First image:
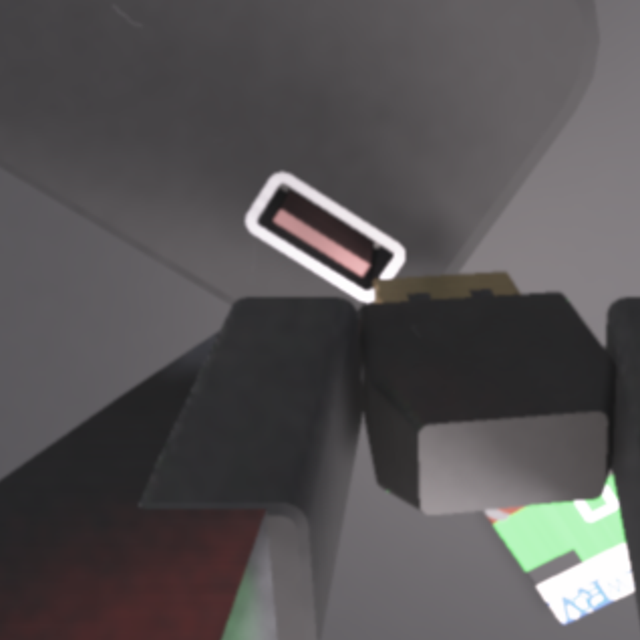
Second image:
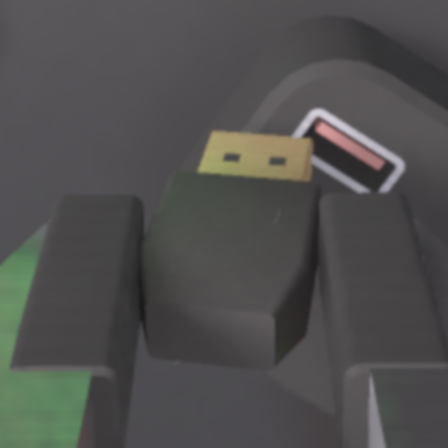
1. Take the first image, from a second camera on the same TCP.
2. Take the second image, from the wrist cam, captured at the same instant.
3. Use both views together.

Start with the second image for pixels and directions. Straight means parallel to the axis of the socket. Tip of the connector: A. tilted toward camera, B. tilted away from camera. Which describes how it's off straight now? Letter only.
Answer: A

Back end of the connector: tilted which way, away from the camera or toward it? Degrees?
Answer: Away from the camera, 2°

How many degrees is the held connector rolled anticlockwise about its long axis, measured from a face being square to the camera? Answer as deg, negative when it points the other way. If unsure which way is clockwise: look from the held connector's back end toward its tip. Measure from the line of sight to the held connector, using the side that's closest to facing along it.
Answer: 14

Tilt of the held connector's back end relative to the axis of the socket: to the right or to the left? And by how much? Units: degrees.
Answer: left, 10 degrees

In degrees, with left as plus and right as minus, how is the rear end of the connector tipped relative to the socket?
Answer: +10°

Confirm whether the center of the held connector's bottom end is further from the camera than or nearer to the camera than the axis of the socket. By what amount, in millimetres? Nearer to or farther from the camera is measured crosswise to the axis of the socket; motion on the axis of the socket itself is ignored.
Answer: nearer, 4.7 mm

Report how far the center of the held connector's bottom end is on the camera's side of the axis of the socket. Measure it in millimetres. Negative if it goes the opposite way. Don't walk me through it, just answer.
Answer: 4.7

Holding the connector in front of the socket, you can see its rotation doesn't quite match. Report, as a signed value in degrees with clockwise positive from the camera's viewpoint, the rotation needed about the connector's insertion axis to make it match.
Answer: +35 degrees

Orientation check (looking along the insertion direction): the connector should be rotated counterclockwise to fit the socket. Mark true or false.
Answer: False
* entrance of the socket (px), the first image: (326, 238)
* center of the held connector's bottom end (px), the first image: (441, 298)
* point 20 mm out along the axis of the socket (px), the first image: (296, 327)
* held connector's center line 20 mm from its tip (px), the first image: (480, 386)
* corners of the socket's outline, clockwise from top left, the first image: (281, 180), (396, 253), (368, 293), (254, 222)
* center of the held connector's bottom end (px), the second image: (262, 150)
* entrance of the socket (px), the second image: (346, 154)
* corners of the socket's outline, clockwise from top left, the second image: (317, 114), (398, 165), (375, 194), (295, 144)
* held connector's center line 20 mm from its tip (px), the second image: (233, 253)
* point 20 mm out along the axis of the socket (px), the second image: (363, 244)
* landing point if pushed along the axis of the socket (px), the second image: (261, 128)
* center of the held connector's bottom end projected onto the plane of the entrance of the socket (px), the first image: (442, 275)

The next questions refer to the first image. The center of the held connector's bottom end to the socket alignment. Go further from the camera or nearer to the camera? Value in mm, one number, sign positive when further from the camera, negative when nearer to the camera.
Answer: -1.3

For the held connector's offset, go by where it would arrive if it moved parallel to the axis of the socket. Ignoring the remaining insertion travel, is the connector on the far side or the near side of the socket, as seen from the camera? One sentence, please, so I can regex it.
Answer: It is on the far side.
